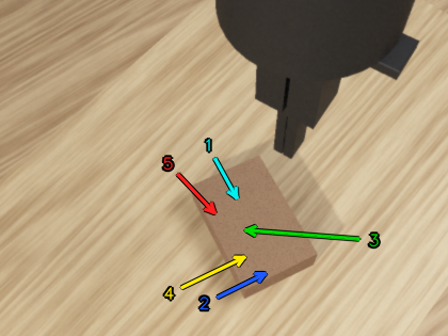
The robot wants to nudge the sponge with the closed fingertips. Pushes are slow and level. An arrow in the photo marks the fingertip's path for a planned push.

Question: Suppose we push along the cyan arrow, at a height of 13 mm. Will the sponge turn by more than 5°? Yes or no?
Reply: No
